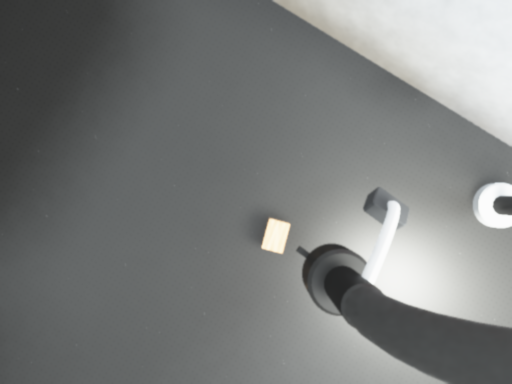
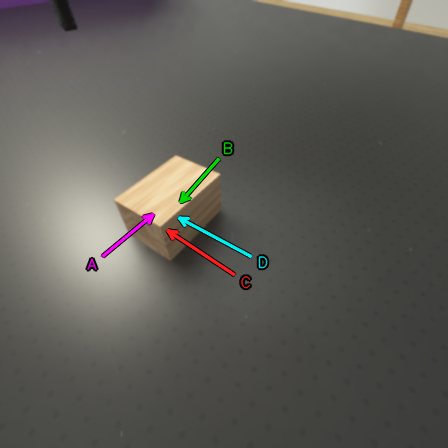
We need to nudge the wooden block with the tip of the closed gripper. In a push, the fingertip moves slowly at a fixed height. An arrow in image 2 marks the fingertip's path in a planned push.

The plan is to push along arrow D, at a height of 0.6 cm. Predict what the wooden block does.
It slides along with almost no turn.
